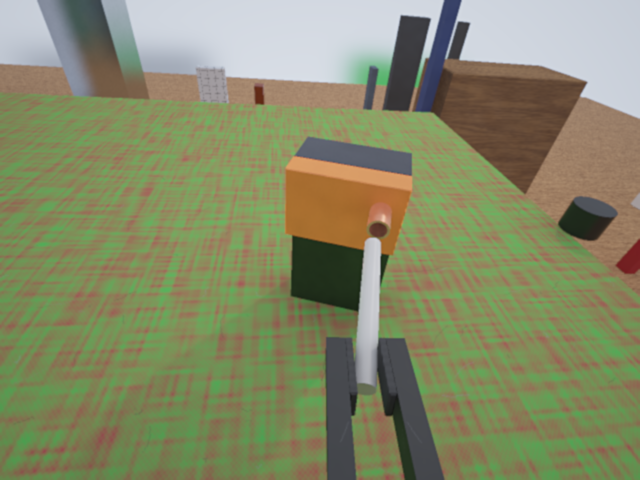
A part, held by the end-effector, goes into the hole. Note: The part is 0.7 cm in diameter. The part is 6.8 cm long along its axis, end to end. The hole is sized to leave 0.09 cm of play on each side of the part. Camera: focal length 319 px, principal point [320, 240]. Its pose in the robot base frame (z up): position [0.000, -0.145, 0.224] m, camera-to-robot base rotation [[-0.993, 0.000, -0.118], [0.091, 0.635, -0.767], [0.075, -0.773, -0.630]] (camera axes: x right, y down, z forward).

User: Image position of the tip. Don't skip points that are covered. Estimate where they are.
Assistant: [372, 243]

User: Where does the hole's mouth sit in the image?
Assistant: [378, 230]

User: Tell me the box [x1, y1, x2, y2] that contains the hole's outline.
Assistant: [369, 222, 387, 237]

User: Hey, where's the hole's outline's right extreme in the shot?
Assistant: [387, 231]

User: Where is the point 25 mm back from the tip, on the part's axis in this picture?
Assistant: [370, 283]

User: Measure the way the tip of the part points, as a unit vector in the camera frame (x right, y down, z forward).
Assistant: [0.16, -0.61, 0.77]

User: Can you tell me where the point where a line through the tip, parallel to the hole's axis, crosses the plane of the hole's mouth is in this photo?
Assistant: [375, 228]

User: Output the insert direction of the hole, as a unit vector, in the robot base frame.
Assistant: [-0.31, -0.95, 0.00]

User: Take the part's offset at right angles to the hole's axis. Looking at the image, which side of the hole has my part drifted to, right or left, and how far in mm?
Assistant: Left, 1.6 mm

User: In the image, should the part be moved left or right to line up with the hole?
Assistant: Right

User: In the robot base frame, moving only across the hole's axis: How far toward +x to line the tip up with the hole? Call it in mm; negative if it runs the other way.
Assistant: -1.5

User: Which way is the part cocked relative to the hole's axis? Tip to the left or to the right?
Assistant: Left

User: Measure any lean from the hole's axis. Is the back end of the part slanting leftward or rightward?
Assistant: It slants rightward.

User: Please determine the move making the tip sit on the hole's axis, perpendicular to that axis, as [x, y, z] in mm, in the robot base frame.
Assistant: [-1.5, 0.5, -0.6]

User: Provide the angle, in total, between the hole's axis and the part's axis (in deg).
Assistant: 3.4
